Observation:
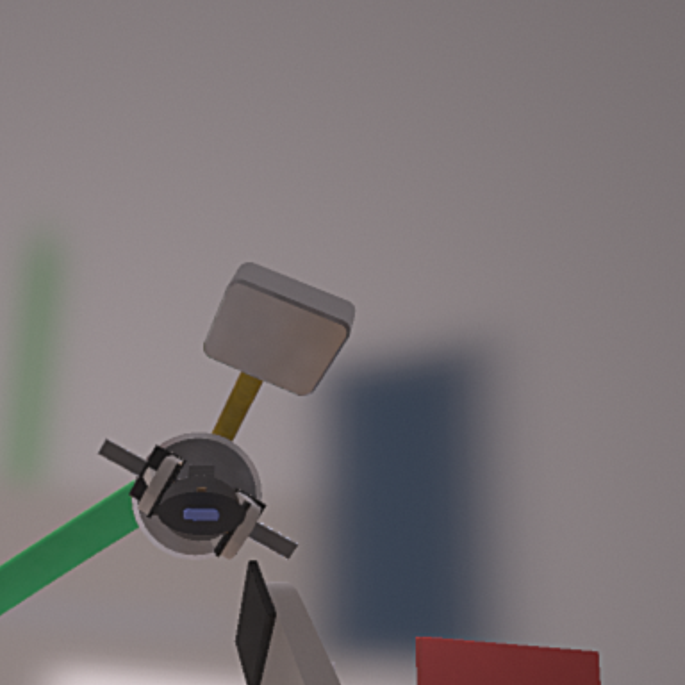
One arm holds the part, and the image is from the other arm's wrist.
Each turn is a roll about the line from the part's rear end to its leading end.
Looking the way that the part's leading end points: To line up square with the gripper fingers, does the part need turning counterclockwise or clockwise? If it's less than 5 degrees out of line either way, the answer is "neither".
counterclockwise
